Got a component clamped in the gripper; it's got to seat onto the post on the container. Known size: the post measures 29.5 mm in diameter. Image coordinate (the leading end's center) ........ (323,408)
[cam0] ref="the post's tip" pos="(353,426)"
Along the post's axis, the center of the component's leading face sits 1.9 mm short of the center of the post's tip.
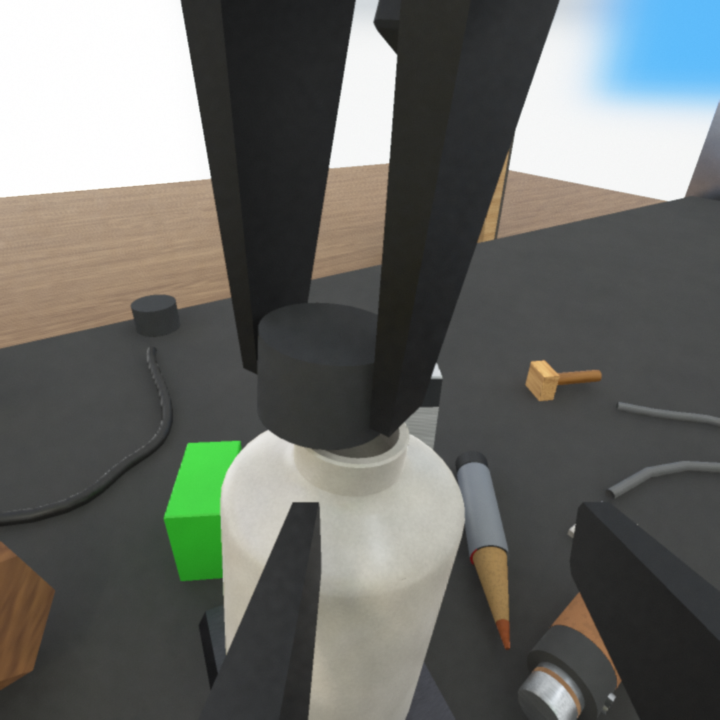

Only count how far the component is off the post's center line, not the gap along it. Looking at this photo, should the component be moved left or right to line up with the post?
It should be moved right.

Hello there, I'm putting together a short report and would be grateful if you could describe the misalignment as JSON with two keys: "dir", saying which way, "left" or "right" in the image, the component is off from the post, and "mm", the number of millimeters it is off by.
{"dir": "left", "mm": 8.0}

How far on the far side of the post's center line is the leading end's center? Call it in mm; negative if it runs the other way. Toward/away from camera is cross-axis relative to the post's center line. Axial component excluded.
4.3
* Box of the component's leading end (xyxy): [257, 374, 388, 450]
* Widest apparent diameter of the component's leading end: 132 px
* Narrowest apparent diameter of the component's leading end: 76 px
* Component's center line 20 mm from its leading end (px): (330,340)
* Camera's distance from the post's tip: 12.3 cm
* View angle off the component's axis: 55.6°
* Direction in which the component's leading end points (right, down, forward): [-0.12, 0.88, 0.46]
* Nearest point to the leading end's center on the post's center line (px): (353,420)
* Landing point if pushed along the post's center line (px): (323,413)
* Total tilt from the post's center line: 0.5°
